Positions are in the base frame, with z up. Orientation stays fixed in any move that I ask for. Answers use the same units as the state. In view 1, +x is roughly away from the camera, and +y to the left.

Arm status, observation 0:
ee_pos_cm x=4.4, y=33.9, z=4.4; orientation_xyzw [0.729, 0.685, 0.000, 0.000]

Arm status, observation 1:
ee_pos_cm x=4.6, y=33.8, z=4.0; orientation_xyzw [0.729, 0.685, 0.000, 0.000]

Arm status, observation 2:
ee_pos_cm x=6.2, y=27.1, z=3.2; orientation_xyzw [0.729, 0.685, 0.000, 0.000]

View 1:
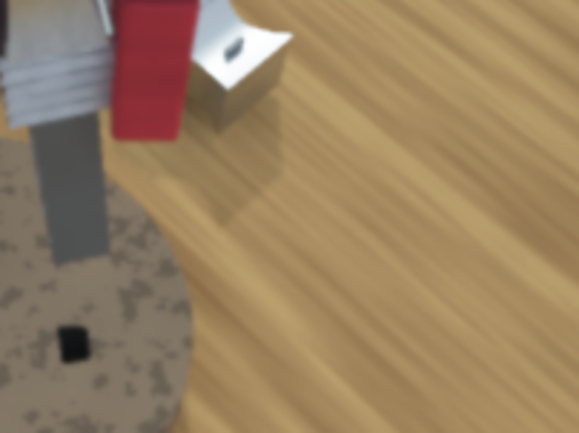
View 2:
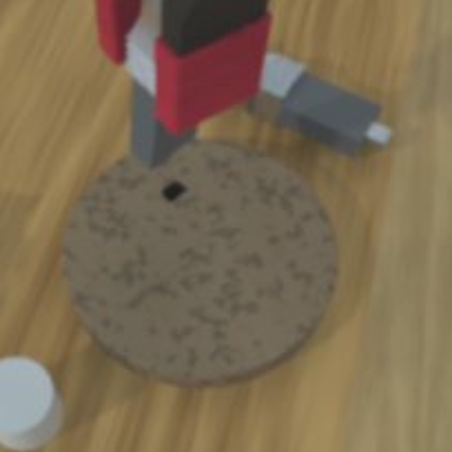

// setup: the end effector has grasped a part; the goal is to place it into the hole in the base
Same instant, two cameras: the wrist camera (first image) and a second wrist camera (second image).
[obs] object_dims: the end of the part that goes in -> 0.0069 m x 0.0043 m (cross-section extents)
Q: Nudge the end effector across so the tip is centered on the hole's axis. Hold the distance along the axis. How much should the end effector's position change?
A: x=-0.5, y=0.0, z=0.0
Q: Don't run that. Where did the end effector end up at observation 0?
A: x=4.4, y=33.9, z=4.4
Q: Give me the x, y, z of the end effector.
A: x=6.2, y=27.1, z=3.2
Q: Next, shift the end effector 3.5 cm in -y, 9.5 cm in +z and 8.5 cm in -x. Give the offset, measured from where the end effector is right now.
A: x=-8.5, y=-3.5, z=9.5
